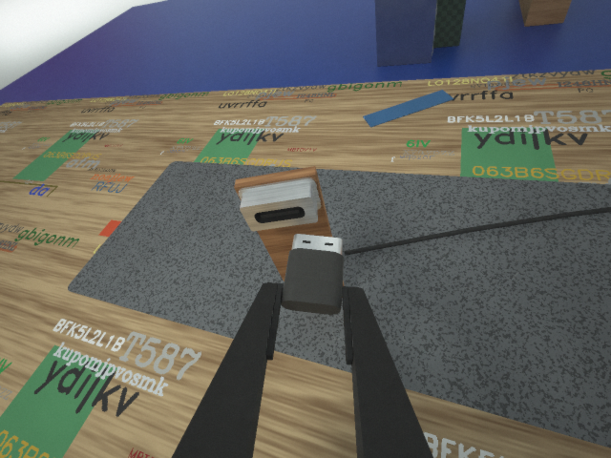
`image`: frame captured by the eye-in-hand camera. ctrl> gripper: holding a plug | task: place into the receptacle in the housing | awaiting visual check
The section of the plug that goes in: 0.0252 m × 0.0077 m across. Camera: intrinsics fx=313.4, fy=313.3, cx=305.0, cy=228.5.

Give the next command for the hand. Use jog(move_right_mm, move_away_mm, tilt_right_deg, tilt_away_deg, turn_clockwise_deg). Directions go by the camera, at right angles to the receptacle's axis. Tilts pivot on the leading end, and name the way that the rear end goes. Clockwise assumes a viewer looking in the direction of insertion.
jog(-19.9, -9.1, 7, -6, -13)

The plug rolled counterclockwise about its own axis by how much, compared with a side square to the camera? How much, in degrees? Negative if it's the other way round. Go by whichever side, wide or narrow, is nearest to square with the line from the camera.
1
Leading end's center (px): (318, 239)
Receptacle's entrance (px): (279, 215)
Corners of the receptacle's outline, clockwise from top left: (252, 213), (302, 205), (306, 217), (257, 224)
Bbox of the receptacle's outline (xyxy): [252, 205, 306, 224]
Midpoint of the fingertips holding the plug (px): (312, 287)
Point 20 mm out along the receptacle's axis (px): (277, 247)

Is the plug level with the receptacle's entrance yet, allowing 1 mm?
No
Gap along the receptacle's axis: 8 mm
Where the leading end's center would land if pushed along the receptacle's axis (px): (317, 227)
